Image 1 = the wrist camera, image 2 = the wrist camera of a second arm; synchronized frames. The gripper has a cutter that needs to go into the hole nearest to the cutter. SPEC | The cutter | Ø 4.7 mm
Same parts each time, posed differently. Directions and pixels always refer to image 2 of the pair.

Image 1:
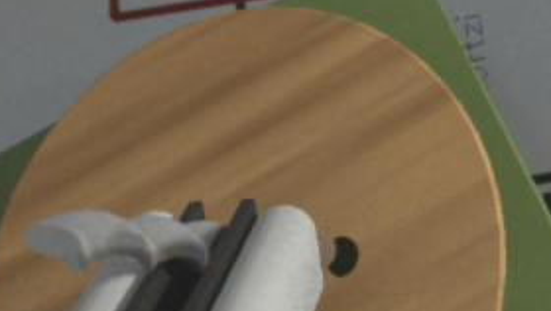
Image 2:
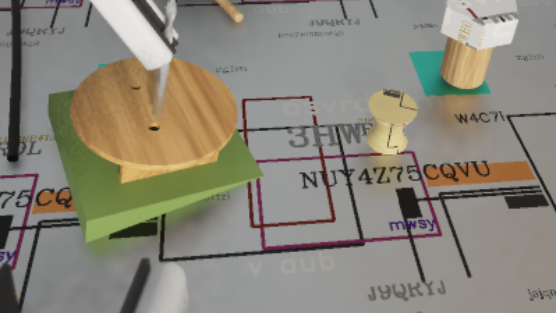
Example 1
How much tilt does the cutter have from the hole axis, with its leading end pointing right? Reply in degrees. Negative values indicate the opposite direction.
0
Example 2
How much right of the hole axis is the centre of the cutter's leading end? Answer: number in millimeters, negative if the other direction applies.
1
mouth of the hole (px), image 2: (154, 126)
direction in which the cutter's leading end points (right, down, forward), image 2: [-0.21, 0.84, 0.51]
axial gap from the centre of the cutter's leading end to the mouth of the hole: 6 mm

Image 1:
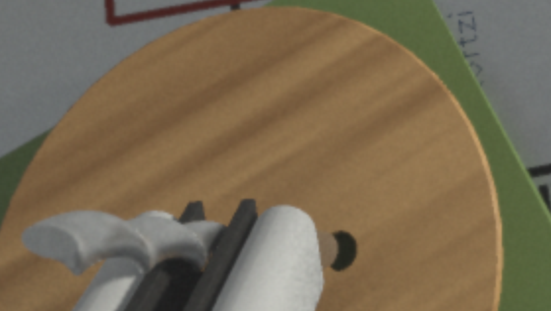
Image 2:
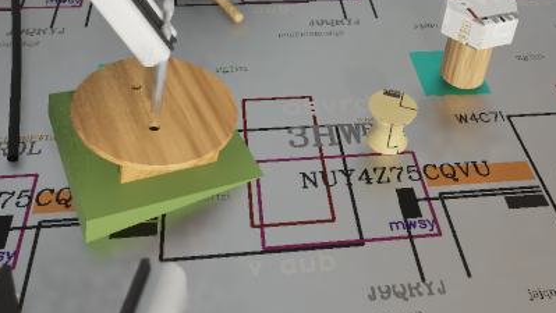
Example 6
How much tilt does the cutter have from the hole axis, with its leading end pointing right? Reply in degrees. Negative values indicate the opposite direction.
0
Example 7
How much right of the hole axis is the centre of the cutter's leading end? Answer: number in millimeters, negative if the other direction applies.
0
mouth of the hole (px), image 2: (154, 126)
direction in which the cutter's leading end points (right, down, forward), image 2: [-0.20, 0.84, 0.50]
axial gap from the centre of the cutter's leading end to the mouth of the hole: 8 mm

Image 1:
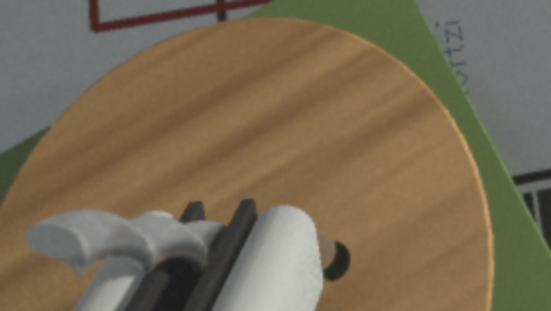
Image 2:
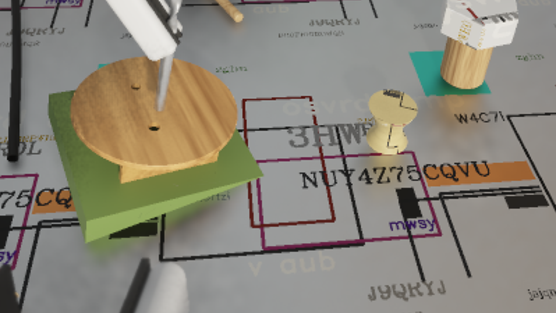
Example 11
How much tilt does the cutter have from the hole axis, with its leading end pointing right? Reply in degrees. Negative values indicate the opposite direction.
-1
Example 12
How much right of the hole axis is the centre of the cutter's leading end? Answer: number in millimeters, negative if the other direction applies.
1
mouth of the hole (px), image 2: (154, 126)
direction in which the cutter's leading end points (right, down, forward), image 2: [-0.22, 0.86, 0.46]
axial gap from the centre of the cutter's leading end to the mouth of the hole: 11 mm

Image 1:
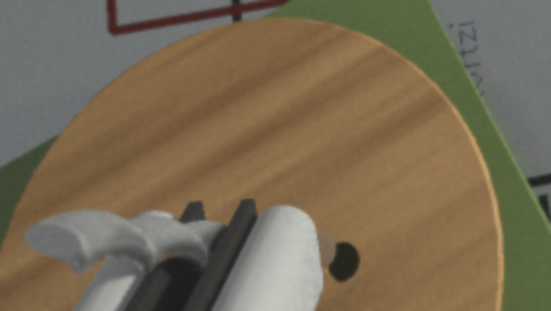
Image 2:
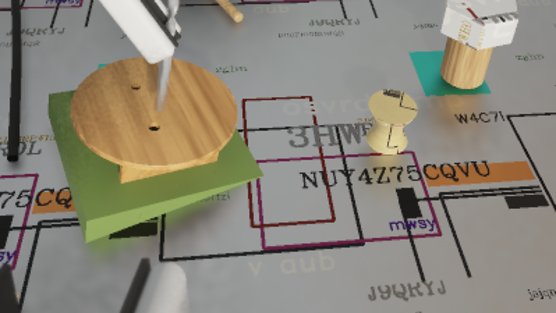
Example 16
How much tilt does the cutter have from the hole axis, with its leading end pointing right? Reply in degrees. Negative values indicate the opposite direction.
0
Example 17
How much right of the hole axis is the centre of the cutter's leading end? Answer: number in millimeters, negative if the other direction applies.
1
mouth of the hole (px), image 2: (154, 126)
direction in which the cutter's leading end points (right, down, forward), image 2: [-0.21, 0.84, 0.50]
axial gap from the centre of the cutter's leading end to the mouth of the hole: 10 mm
